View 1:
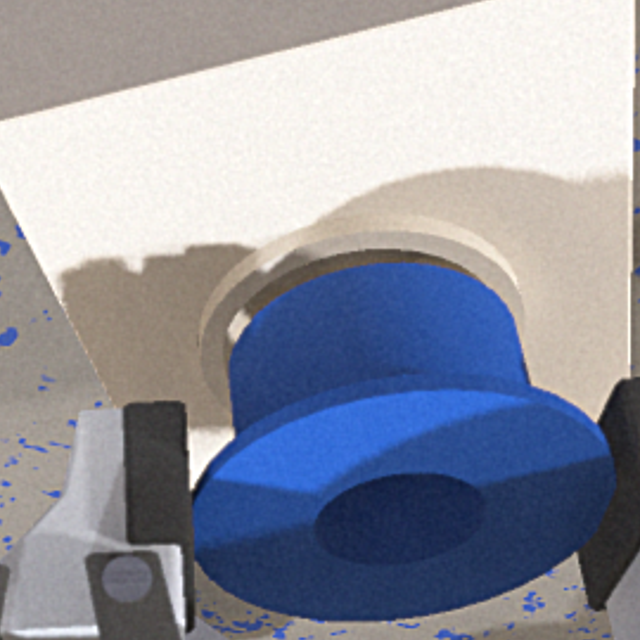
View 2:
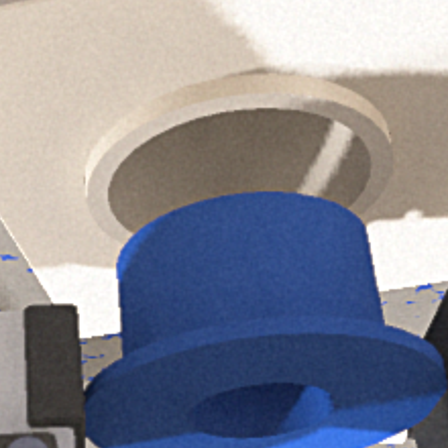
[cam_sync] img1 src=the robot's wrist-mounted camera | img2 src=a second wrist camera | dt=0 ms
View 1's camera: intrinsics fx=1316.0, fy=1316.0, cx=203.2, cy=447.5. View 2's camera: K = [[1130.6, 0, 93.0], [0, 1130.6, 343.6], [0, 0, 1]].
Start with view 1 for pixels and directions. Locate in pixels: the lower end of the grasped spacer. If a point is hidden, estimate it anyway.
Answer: [372, 363]
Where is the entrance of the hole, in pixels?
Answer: [361, 347]
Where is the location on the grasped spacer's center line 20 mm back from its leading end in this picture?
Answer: [398, 511]
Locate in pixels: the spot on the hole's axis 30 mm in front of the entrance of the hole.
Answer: [397, 561]
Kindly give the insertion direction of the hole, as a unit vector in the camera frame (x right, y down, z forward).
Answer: [-0.06, -0.81, 0.59]
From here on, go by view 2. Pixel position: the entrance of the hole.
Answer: [238, 187]
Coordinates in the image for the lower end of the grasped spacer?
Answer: [241, 260]
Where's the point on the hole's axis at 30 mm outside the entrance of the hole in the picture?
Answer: [267, 405]
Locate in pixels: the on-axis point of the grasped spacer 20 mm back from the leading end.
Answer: [259, 402]
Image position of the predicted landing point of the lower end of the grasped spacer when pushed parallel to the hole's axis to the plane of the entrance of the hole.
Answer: [235, 212]
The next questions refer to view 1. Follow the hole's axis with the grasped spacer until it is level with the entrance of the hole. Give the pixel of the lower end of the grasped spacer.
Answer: [363, 314]
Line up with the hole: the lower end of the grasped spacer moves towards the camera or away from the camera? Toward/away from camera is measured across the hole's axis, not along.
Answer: away
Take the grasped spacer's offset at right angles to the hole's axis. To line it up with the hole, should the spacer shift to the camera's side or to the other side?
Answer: the other side
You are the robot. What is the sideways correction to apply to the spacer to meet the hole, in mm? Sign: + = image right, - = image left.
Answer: -1 mm
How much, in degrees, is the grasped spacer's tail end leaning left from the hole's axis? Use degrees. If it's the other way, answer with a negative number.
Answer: 0
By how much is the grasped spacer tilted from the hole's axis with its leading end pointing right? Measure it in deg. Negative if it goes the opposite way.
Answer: 0
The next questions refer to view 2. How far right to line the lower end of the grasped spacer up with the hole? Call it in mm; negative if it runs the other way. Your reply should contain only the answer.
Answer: 1
